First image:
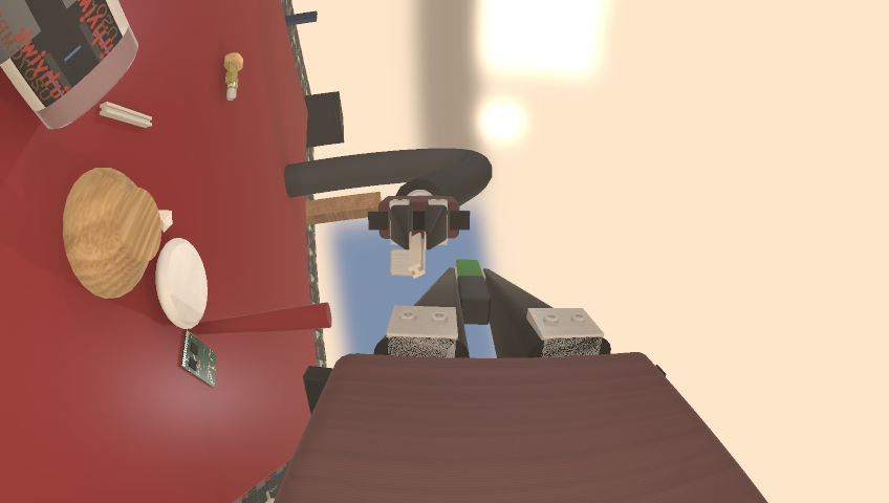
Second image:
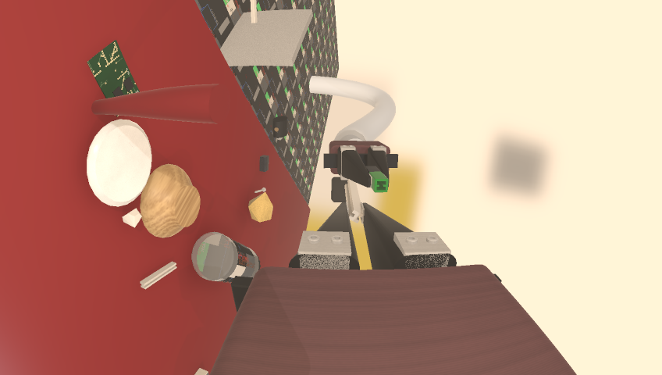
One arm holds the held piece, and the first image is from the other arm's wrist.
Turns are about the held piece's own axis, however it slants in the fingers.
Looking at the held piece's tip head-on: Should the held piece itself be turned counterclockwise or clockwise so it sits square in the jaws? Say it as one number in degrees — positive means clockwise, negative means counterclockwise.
28
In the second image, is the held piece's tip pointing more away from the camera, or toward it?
away
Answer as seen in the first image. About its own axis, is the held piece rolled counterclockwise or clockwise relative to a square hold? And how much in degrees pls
counterclockwise, 28°
